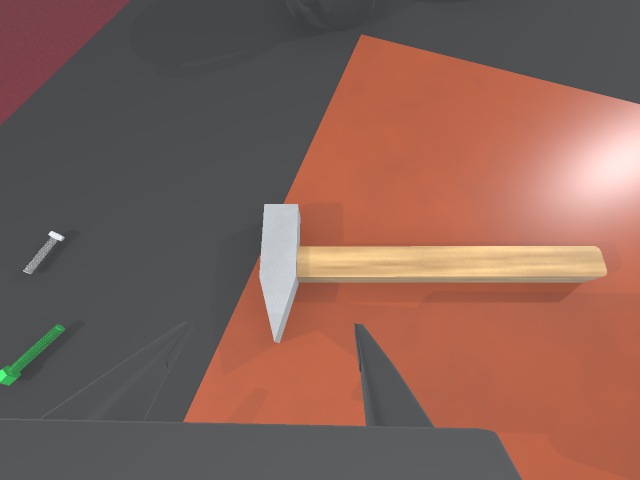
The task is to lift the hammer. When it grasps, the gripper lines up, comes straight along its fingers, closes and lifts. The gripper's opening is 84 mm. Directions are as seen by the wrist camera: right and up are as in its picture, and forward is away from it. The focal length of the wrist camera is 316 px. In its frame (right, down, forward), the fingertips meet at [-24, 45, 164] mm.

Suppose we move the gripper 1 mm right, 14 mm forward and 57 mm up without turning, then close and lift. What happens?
The fingers miss it, and close on air.

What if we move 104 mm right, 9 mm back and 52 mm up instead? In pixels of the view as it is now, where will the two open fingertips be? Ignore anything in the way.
[396, 225] and [569, 226]

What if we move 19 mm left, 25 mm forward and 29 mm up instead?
[178, 264] and [318, 266]
